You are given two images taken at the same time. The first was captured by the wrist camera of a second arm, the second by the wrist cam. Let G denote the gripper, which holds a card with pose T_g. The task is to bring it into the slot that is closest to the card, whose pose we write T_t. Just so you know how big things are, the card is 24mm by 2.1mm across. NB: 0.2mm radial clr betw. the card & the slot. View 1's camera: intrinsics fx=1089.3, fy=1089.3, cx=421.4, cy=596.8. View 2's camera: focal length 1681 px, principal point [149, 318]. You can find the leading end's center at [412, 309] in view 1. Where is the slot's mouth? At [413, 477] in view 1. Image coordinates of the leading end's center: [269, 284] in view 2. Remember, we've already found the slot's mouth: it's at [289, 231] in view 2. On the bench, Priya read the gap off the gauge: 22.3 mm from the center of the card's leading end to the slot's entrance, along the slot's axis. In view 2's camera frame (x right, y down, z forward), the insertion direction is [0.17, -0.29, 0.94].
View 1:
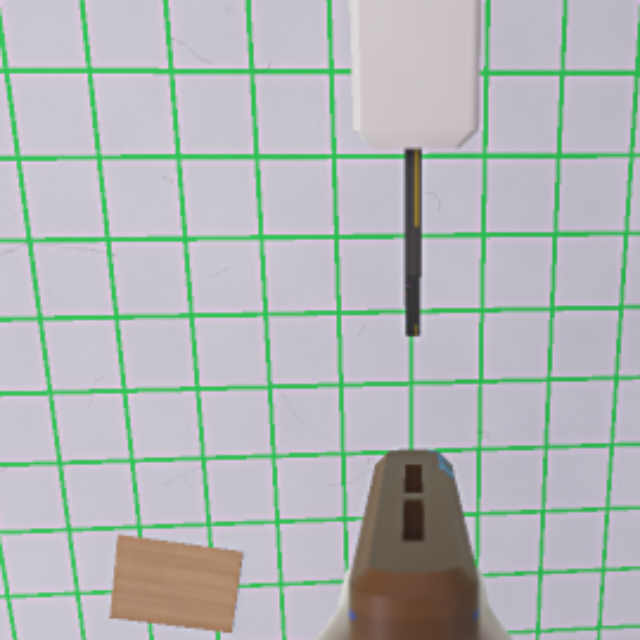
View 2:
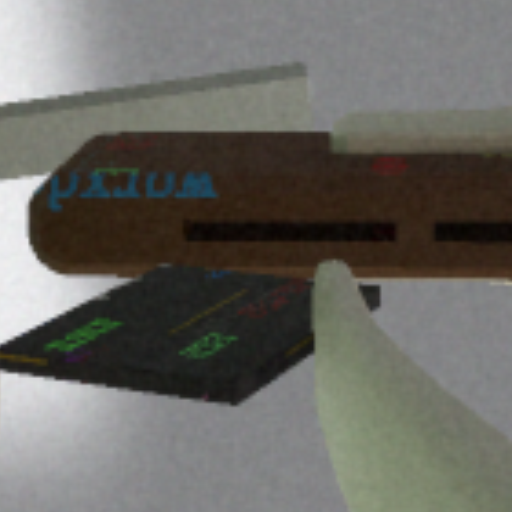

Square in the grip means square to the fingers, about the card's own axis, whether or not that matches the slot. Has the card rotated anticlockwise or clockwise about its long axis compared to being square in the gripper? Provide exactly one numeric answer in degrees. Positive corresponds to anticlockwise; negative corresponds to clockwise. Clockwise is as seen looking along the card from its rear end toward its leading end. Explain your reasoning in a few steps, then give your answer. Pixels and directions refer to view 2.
Across its leading end, its midline runs from [269, 274] to [269, 294]
Square in the fingers, that would run from [269, 274] to [269, 294]
So it's rolled about 0°
Answer: 0

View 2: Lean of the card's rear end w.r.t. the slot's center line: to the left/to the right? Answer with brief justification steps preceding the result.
Leading end at [269, 284]
30 mm back along its center line: [120, 369]
If it were straight, that would be at [232, 380]
The difference has a component of 115.2 px to the left
At about 11.61 px/mm, that's 115.2 / 11.61 = 9.9 mm
Its rear end leans asin(9.9 / 30) = 19° that way, so its leading end points to the right
Answer: Left

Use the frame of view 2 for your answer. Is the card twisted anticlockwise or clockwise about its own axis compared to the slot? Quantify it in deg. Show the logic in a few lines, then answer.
Across its leading end, its midline runs from [269, 274] to [269, 294]
Matched to the slot, that would run from [269, 274] to [269, 294]
So it's rolled about 0°
Answer: 0°
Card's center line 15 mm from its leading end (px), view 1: [412, 198]
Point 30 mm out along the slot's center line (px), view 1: [412, 248]
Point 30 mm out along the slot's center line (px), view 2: [261, 305]
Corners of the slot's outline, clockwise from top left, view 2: [183, 220], [397, 221], [397, 241], [183, 240]
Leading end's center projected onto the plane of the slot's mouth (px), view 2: [289, 231]
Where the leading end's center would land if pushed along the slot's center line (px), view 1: [413, 477]
